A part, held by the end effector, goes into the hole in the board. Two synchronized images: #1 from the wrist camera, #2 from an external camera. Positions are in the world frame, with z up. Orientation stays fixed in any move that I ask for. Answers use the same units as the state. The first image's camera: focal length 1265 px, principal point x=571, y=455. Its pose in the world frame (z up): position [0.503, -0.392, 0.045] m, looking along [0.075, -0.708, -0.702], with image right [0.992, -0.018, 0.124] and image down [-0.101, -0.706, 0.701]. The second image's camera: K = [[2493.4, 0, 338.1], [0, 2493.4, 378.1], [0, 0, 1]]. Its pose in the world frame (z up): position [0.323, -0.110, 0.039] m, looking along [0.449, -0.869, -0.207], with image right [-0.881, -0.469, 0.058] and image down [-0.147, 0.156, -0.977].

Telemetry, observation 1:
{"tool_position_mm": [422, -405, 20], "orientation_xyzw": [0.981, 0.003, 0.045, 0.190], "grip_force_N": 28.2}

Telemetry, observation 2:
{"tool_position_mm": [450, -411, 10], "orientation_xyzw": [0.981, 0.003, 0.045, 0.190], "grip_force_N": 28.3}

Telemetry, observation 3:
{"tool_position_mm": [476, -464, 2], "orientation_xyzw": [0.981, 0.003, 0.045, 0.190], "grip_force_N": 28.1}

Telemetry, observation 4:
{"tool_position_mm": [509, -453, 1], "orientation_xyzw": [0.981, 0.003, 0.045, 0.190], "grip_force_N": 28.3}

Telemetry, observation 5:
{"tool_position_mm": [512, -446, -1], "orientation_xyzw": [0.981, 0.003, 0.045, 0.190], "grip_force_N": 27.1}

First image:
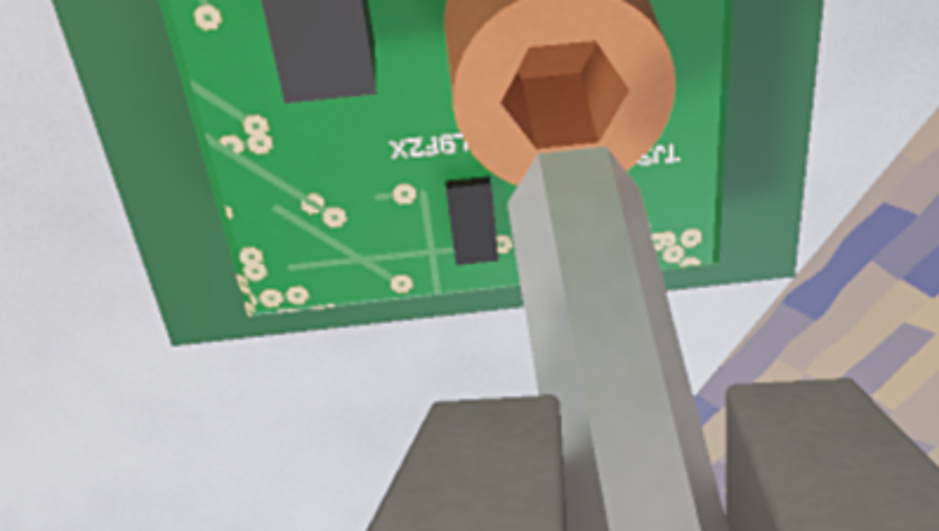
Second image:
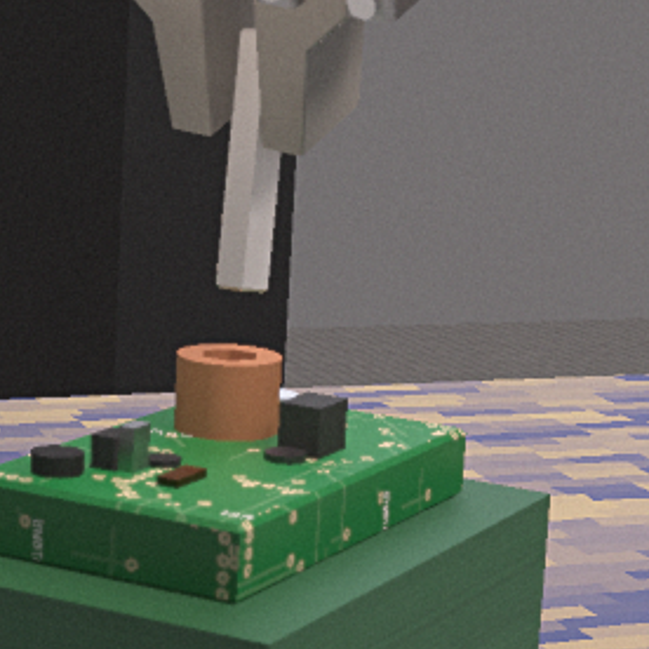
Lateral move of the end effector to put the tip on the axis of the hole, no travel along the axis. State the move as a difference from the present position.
[1, 1, 0]
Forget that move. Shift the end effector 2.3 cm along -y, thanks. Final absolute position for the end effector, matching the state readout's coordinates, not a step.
[512, -469, -1]
